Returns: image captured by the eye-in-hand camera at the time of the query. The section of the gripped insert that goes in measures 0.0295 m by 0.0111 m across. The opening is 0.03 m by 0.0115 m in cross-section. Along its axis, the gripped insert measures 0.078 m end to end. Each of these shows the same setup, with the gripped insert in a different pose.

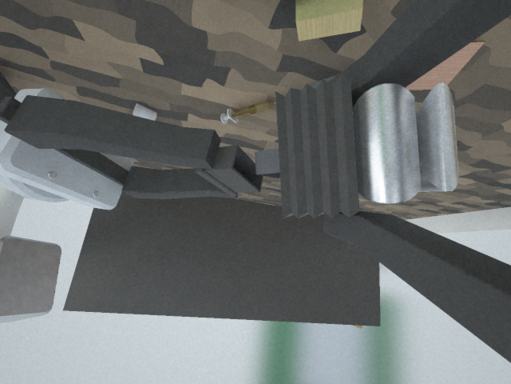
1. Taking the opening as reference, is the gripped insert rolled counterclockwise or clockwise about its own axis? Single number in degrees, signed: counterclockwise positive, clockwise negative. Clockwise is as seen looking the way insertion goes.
+22
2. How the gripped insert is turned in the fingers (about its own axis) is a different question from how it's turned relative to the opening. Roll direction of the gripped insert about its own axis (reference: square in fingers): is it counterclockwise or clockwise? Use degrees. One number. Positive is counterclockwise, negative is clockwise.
0
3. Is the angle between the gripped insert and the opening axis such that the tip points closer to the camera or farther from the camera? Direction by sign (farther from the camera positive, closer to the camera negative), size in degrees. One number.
-6
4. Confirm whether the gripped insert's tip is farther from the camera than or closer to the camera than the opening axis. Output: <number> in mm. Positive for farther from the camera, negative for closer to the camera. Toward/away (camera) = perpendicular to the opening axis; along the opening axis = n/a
-3.2
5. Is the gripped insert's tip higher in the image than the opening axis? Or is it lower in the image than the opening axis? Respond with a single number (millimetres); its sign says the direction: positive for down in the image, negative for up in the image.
-1.7
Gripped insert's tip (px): (266, 166)
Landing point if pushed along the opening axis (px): (246, 167)
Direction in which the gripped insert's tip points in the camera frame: [-0.91, 0.06, 0.41]

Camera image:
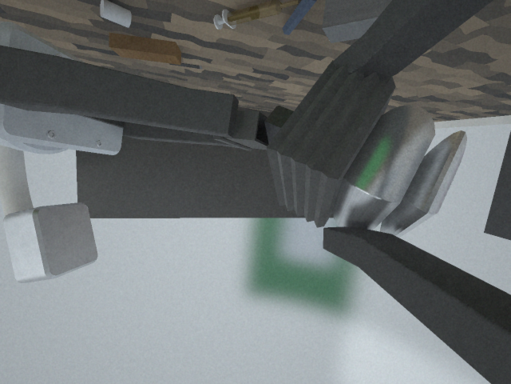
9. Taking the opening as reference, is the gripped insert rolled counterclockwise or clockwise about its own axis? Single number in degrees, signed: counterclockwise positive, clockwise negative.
-28
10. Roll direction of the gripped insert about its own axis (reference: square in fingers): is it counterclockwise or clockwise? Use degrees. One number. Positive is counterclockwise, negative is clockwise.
-28
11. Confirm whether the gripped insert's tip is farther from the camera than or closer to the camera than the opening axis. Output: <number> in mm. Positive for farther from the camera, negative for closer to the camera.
-2.7
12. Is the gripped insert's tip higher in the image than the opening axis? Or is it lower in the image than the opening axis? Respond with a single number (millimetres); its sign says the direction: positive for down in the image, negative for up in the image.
-0.6
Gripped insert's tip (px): (273, 132)
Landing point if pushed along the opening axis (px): (267, 132)
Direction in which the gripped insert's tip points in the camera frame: [-0.80, -0.46, 0.37]

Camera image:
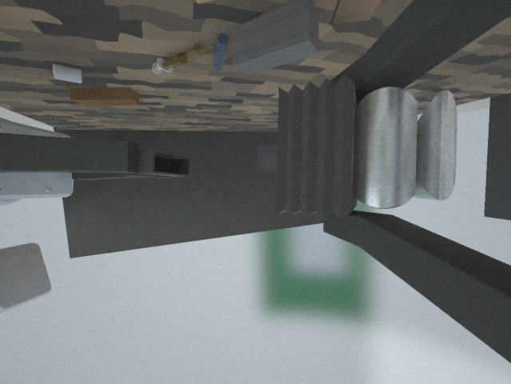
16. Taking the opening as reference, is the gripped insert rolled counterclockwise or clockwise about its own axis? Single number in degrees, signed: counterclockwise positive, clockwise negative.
0
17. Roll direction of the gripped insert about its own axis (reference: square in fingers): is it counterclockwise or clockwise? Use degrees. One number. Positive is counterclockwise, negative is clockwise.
0
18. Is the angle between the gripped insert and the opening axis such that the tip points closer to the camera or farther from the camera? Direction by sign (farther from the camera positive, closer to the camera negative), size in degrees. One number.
0
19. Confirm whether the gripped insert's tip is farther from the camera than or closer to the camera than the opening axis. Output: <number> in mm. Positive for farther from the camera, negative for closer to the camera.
0.0
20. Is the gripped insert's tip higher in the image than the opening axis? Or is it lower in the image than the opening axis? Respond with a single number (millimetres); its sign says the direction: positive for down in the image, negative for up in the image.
0.0
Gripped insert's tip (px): (266, 160)
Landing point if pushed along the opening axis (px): (173, 164)
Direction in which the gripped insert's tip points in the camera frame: [-0.90, -0.02, 0.43]

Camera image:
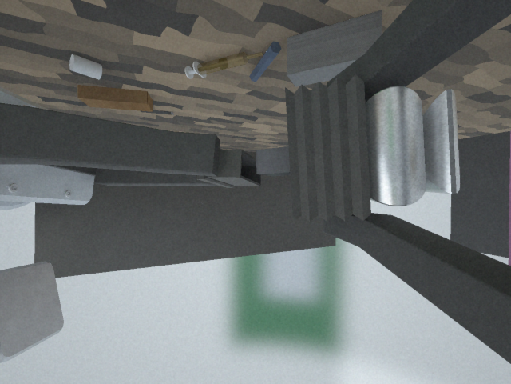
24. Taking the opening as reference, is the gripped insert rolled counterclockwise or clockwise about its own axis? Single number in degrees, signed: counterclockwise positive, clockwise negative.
+8
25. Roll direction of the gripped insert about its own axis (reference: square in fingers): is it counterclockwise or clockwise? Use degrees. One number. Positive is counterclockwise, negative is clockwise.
+2
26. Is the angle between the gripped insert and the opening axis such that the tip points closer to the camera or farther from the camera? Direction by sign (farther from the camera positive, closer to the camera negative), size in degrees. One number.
-5
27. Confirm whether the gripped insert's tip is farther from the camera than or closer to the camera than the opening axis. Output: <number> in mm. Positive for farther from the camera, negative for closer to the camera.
-6.7
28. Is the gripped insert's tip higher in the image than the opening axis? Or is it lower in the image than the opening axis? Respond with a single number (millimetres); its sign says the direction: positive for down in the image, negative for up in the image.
-2.6
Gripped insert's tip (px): (263, 164)
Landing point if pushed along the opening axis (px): (247, 164)
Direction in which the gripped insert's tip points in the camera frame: [-0.96, 0.06, 0.27]

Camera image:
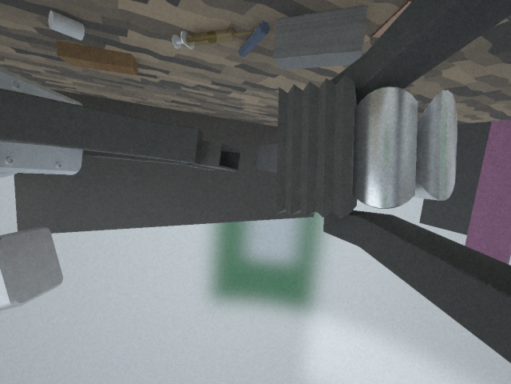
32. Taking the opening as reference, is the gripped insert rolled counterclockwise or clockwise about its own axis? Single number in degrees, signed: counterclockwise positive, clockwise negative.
0
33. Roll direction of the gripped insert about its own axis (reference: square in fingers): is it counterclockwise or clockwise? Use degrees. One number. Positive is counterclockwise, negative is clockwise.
0
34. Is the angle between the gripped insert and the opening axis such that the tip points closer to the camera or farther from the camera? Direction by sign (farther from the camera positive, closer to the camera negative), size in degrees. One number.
+9
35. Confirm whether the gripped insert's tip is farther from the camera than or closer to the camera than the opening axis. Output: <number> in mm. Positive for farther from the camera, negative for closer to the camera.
-14.3
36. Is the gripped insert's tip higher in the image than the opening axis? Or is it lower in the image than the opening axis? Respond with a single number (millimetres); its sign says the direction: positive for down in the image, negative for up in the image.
-0.8
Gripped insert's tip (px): (266, 160)
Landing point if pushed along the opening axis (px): (221, 156)
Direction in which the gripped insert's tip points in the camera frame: [-0.90, -0.02, 0.43]

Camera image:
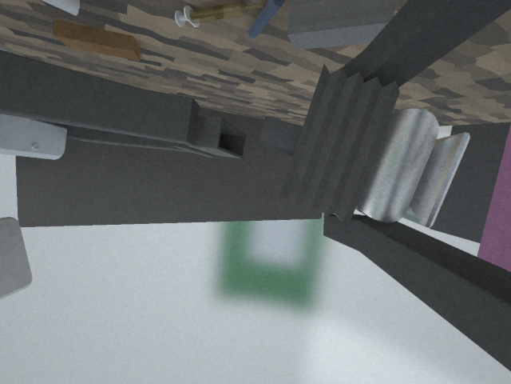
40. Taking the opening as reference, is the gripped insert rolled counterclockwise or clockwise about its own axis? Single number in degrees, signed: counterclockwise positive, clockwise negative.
+2
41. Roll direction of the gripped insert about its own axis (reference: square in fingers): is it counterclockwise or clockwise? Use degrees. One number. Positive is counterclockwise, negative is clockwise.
+4
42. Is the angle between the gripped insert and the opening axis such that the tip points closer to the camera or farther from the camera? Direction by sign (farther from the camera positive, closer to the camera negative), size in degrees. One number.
-7
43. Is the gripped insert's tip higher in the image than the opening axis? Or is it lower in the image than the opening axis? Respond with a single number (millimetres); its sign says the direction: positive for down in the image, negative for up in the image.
-5.0
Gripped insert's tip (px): (266, 134)
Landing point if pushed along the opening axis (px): (234, 131)
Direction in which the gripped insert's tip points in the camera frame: [-0.94, -0.32, 0.14]

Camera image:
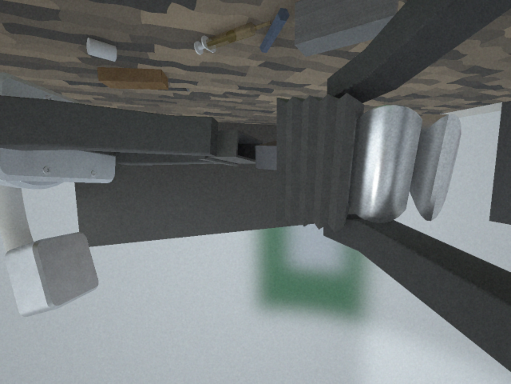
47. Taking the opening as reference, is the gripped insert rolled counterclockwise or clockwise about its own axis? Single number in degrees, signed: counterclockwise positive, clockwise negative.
+17
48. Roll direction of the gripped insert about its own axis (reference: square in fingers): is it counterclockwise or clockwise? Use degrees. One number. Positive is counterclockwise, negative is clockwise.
+17
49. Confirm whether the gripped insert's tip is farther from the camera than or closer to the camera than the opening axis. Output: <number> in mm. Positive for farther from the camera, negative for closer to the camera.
-5.1
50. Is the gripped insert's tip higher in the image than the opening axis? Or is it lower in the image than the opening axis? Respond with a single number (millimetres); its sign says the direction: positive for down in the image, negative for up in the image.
+2.3
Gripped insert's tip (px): (267, 152)
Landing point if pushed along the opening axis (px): (247, 152)
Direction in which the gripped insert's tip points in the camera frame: [-0.90, -0.11, 0.43]

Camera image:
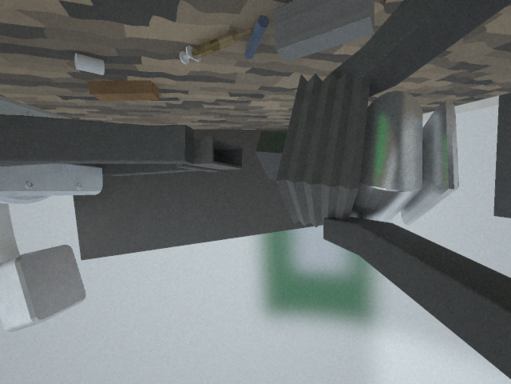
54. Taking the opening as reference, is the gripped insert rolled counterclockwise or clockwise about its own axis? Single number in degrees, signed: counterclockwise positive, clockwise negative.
-23
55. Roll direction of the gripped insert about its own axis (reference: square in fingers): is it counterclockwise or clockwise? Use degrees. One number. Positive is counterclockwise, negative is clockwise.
-23
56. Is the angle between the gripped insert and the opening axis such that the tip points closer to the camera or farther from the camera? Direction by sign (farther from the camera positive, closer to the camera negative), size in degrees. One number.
-6
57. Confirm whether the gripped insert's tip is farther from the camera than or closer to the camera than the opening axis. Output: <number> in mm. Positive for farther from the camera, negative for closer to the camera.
-4.3
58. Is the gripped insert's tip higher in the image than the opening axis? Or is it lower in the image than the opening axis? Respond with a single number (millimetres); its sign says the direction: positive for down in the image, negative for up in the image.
+2.8
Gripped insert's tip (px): (264, 157)
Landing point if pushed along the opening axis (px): (225, 159)
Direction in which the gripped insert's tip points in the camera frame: [-0.94, -0.13, 0.33]
